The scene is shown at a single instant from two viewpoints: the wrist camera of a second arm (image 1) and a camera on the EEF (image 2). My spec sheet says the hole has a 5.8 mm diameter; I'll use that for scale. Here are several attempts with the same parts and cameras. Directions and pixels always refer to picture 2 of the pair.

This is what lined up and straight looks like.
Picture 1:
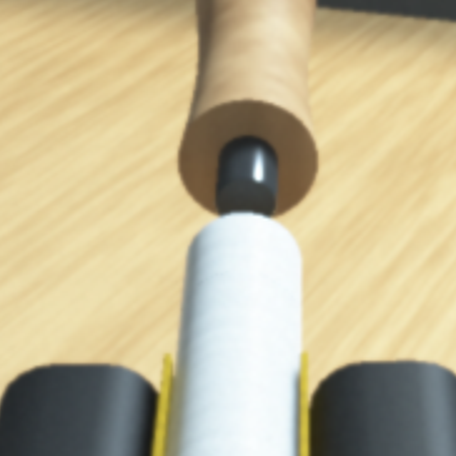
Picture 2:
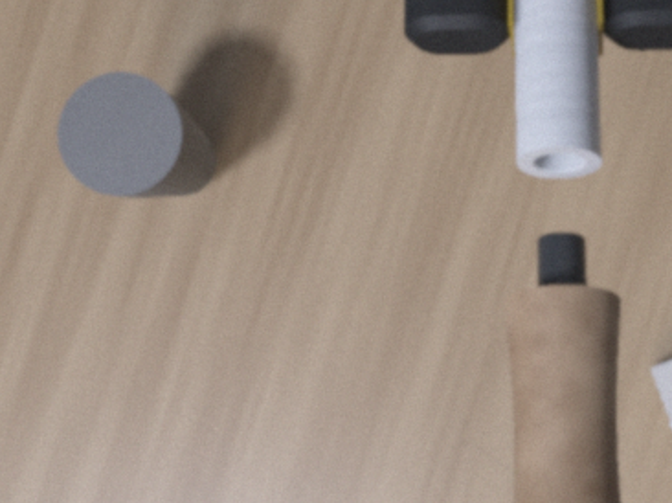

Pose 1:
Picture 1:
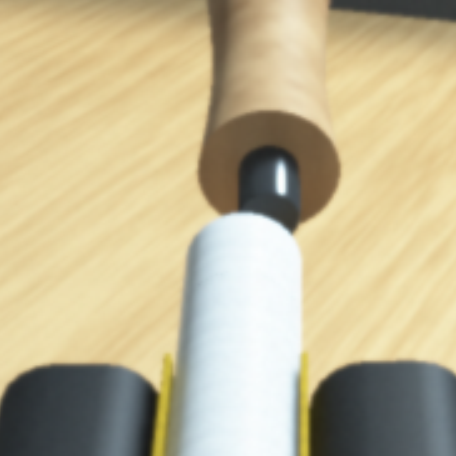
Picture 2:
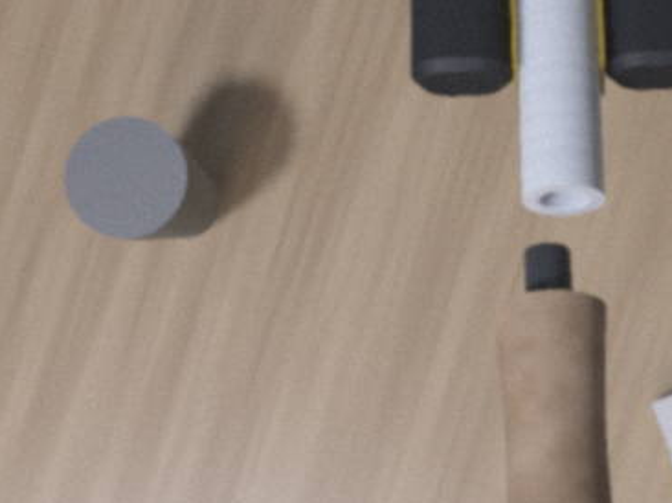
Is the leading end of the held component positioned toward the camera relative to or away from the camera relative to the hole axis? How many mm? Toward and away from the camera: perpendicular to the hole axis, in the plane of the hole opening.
0 mm
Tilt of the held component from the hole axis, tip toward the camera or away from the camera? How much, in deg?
Away, 3 degrees
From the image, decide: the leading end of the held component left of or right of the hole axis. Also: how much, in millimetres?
Left, 2 mm
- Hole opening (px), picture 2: (563, 200)
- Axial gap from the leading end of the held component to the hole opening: 6 mm

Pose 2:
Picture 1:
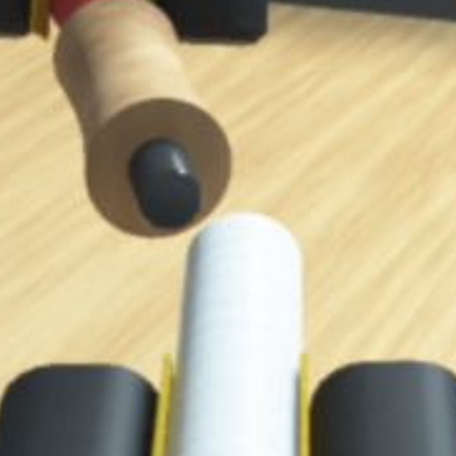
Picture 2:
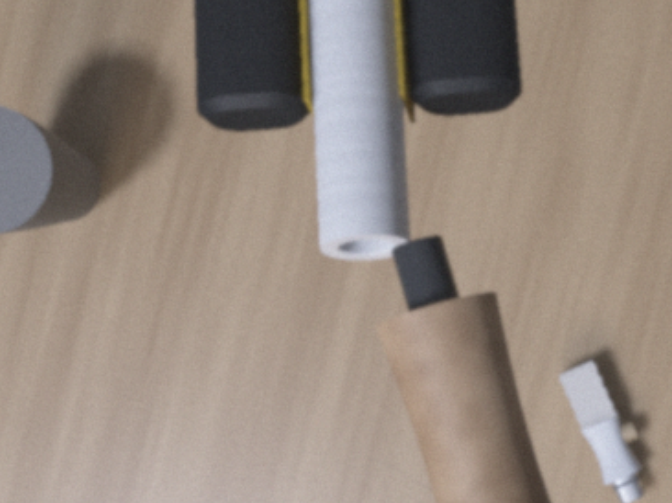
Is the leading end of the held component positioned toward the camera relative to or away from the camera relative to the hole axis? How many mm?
Toward, 6 mm
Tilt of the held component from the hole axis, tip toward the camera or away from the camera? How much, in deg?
Toward, 8 degrees
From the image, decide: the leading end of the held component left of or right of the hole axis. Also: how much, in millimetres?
Right, 5 mm
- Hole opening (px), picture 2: (366, 247)
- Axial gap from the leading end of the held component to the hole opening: 1 mm
